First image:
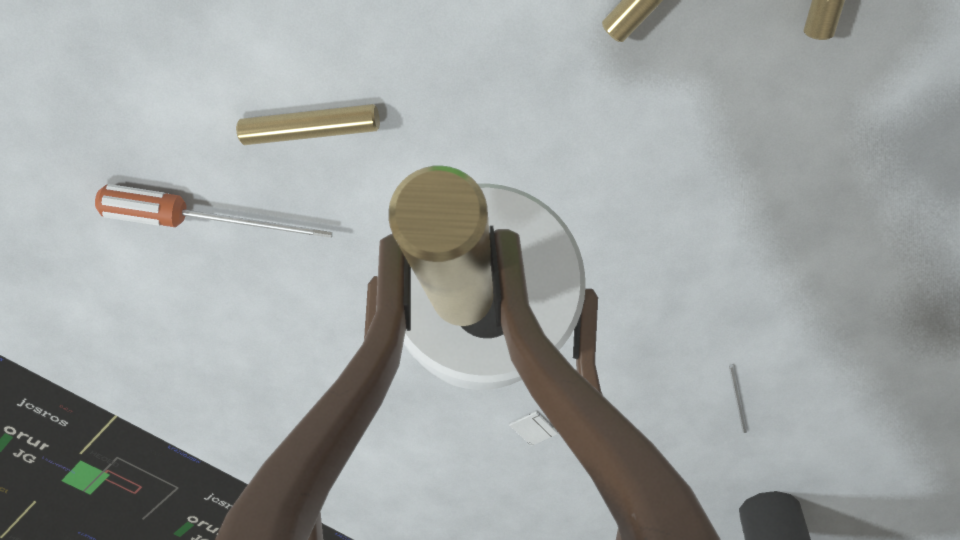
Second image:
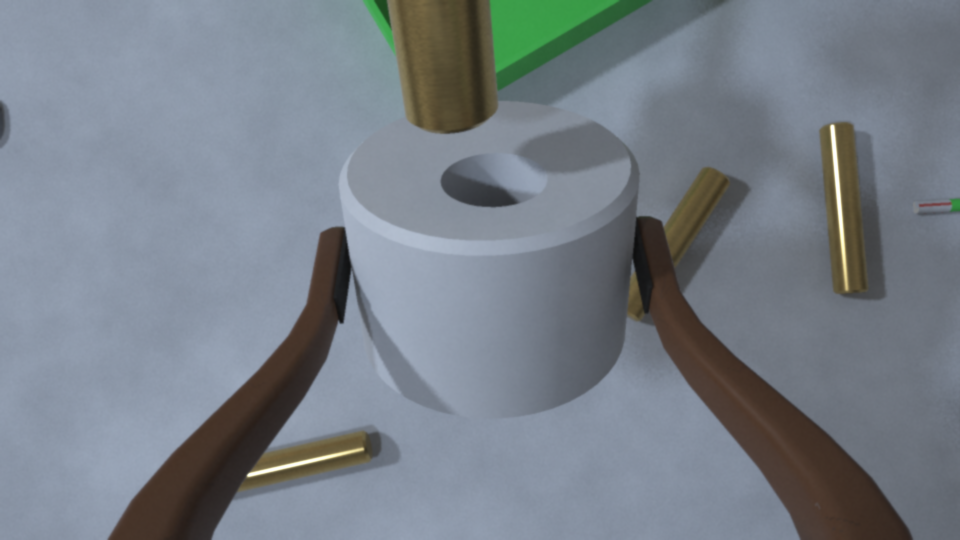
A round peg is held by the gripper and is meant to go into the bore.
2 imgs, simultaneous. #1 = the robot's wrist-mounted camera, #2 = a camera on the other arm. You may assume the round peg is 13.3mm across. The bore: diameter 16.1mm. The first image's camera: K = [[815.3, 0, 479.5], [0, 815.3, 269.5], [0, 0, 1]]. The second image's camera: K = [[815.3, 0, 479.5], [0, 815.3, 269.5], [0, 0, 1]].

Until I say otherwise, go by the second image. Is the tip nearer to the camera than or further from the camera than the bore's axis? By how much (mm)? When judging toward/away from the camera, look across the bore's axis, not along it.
nearer, 0.3 mm
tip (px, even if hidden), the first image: (462,295)
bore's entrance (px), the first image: (487,303)
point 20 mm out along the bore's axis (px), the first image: (490,287)
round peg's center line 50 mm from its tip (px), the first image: (447,243)
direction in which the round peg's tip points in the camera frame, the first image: [0.03, 0.19, 0.98]
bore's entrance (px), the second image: (493,178)
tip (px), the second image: (452,115)
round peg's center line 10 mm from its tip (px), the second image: (444,47)
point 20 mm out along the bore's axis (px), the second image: (490,50)
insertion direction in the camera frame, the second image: [0.04, 0.80, 0.59]
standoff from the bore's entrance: 10.8 mm
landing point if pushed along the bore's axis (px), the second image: (456,181)
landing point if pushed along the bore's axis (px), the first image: (462,303)
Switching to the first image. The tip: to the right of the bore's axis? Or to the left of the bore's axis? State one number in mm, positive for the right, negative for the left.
-5.6
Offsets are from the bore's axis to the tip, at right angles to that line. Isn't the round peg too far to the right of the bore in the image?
No
